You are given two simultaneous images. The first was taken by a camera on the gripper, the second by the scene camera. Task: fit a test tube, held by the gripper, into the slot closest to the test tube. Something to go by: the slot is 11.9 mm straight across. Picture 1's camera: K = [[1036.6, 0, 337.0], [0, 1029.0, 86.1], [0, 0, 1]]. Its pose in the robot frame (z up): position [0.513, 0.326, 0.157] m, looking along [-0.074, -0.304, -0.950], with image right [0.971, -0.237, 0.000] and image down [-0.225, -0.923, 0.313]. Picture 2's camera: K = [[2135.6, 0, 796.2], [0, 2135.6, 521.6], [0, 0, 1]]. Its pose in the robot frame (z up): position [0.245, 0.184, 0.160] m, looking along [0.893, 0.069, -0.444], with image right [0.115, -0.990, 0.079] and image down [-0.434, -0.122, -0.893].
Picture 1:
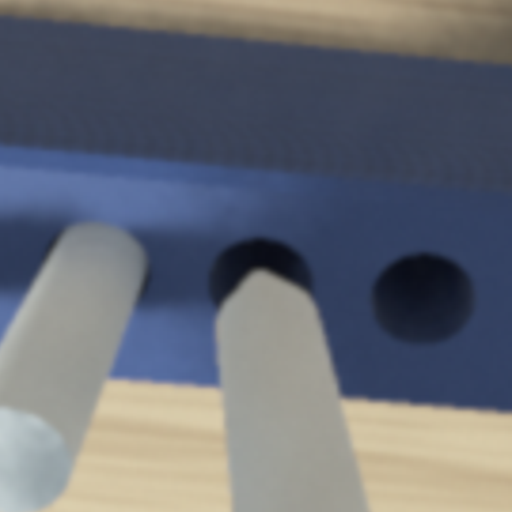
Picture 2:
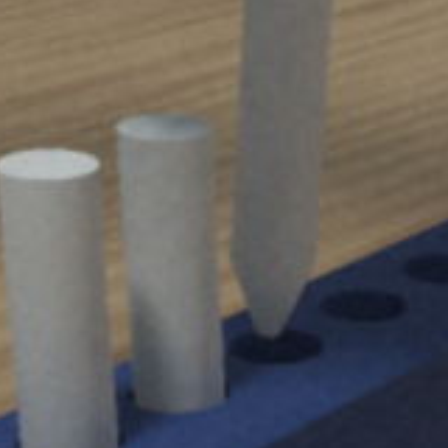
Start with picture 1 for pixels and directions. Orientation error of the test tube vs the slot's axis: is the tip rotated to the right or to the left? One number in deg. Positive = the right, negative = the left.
-9
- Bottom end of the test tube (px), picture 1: (259, 281)
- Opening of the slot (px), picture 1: (260, 285)
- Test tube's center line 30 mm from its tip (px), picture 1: (290, 456)
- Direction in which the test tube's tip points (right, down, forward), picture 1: [-0.16, -0.31, 0.94]
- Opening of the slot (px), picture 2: (276, 346)
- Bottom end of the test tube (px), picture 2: (268, 334)
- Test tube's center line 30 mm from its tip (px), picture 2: (282, 98)
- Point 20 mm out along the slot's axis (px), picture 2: (271, 196)
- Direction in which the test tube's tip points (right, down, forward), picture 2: [-0.14, 0.94, 0.31]
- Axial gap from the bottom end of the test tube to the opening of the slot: 1.5 mm
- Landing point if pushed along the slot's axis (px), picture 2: (268, 344)
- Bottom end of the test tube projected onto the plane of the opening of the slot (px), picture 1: (260, 275)
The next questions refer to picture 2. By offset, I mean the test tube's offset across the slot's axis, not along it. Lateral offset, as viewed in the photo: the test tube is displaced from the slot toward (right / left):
Left
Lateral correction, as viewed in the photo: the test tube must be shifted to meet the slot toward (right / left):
Right
